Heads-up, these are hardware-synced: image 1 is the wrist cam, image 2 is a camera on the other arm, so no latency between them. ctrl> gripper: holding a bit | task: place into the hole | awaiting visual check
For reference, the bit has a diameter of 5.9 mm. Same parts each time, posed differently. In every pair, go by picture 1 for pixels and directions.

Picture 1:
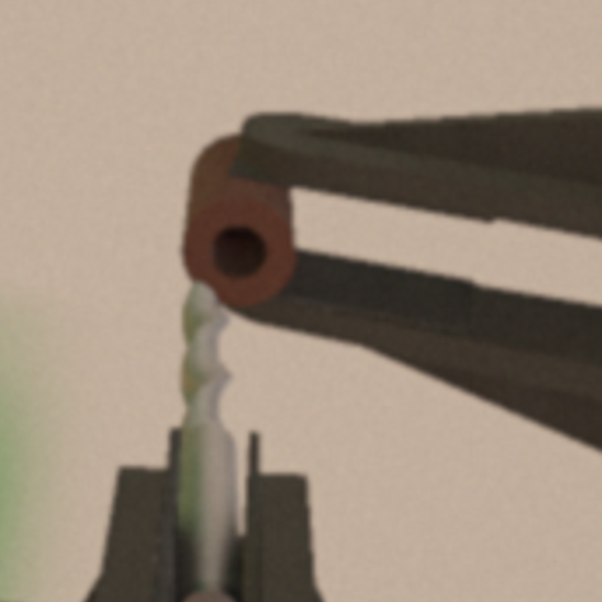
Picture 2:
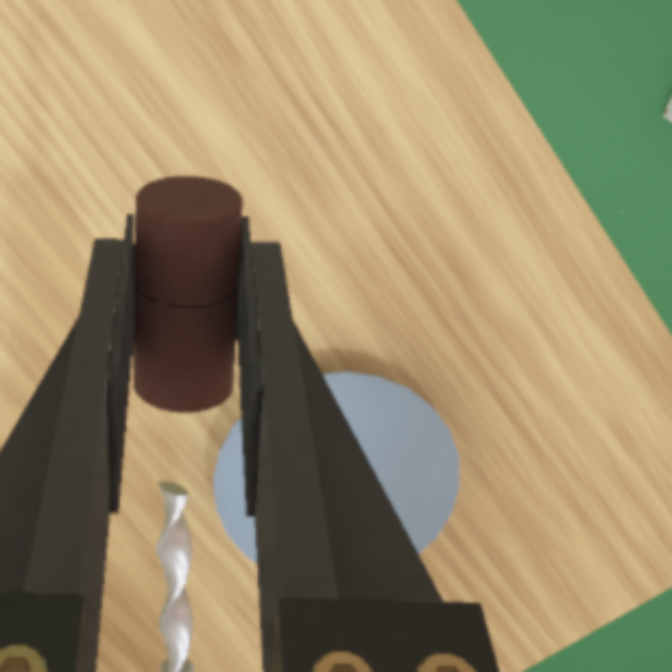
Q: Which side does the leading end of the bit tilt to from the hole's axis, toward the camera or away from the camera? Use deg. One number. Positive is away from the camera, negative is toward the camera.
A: -3
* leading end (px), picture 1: [206, 302]
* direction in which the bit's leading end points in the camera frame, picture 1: [-0.03, -0.37, 0.93]

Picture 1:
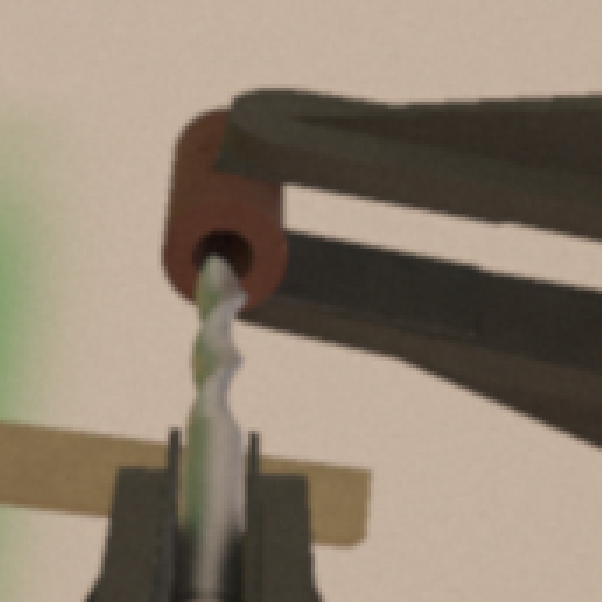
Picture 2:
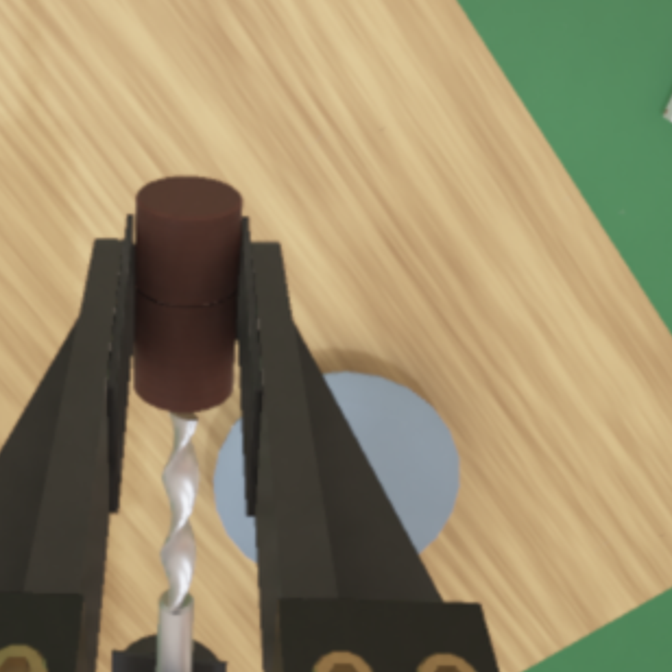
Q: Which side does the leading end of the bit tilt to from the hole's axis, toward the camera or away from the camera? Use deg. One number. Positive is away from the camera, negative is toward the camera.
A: 0
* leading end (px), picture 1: [222, 277]
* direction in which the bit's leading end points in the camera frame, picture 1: [0.00, -0.43, 0.90]

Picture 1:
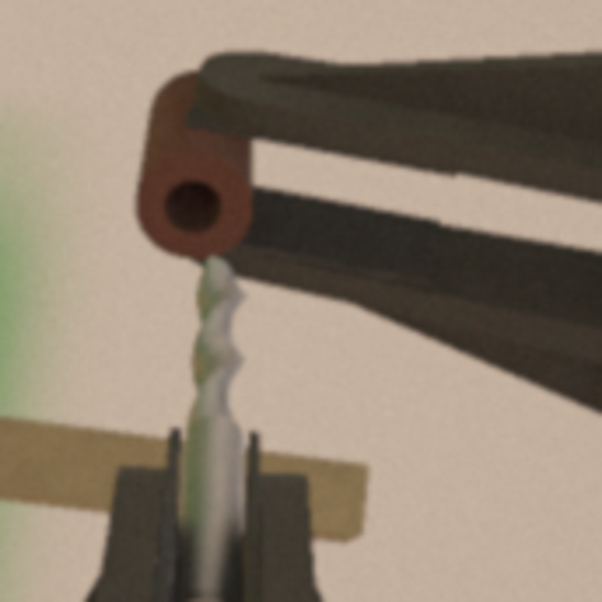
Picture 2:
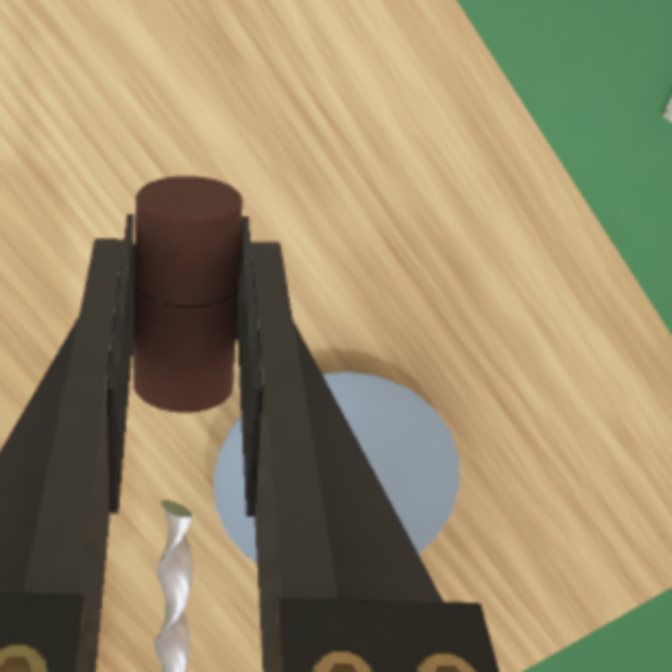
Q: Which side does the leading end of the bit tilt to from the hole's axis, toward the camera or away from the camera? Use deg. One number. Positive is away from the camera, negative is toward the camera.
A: 0
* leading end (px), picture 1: [222, 277]
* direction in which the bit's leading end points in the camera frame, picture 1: [0.00, -0.43, 0.90]

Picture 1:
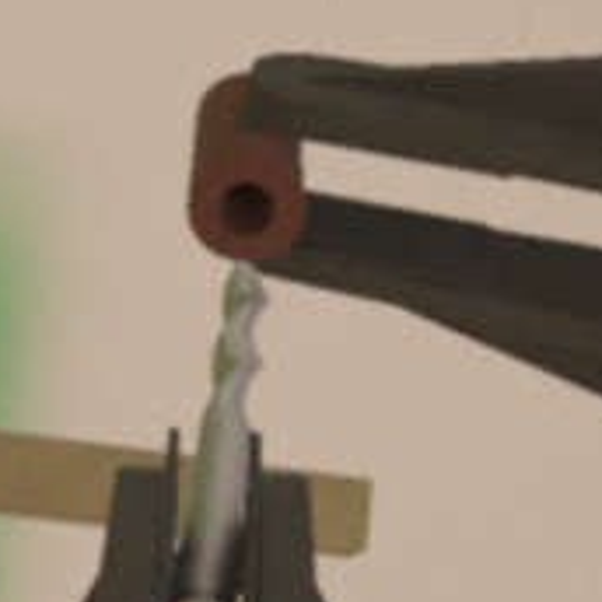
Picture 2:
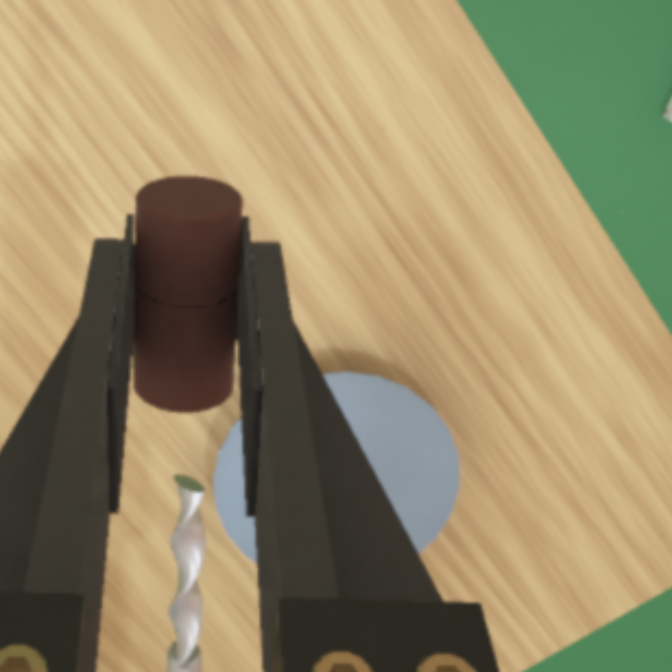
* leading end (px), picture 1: [250, 280]
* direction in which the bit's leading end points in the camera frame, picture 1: [0.06, -0.42, 0.90]
